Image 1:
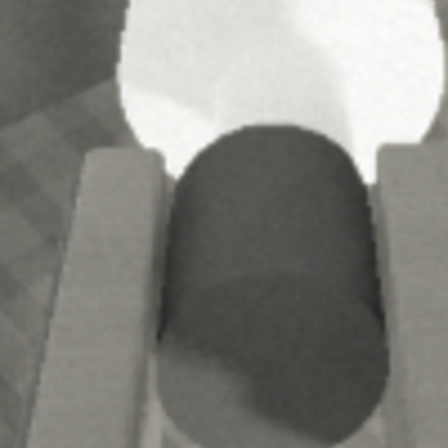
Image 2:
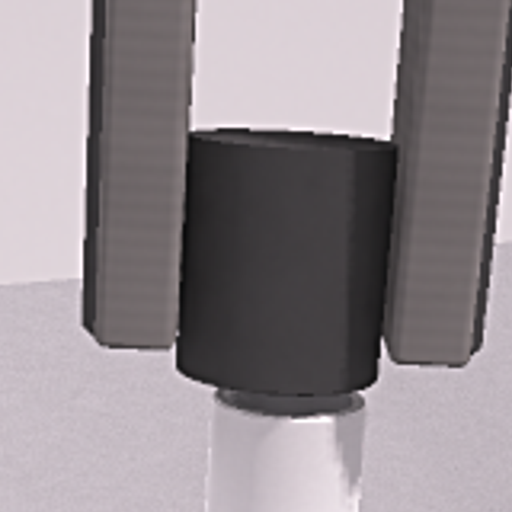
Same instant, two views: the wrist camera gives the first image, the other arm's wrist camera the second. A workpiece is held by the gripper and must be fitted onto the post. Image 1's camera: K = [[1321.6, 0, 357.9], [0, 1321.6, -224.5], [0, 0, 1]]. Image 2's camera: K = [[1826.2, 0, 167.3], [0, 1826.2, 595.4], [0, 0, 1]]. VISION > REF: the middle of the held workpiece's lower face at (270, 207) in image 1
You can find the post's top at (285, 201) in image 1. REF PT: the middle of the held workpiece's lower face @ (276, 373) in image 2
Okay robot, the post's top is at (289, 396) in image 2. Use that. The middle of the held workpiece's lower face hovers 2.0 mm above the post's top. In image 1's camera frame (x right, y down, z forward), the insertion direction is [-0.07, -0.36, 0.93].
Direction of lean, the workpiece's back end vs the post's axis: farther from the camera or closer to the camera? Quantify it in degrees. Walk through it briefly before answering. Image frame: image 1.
If it were straight, the workpiece would be seen about 39° from end-on
It's seen about 36° from end-on
Its back end leans 39 - 36 = 3° closer to the camera, so its leading end points farther from the camera
Final answer: 3° closer
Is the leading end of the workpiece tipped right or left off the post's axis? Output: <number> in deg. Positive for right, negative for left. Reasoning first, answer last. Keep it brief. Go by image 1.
Leading end at (270, 207)
20 mm back along its center line: (272, 349)
If it were straight, that would be at (271, 360)
The difference has a component of 0.6 px right
At about 11.65 px/mm, that's 0.6 / 11.65 = 0.1 mm
Its back end leans asin(0.1 / 20) = 0° that way
Final answer: 0
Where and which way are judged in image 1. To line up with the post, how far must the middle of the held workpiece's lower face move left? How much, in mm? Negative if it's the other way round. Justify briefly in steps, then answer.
Leading end at (270, 207), post at (285, 201)
Gap along the axis ≈ 2.0 mm
Pushed straight on, it lands at (270, 194)
Its miss has a component of 14.5 px left
Scale that way ≈ 9.84 px/mm
Offset = 14.5 / 9.84 = 1.5 mm
Final answer: -1.5
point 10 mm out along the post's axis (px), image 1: (286, 270)
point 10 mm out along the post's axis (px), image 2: (297, 296)
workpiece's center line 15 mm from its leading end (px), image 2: (287, 218)
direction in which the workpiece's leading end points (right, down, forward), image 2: [-0.05, 0.94, 0.32]
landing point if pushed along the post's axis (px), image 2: (274, 393)
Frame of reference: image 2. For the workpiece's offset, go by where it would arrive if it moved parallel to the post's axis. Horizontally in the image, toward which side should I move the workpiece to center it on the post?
The right.
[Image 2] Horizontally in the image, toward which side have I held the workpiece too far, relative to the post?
The left.
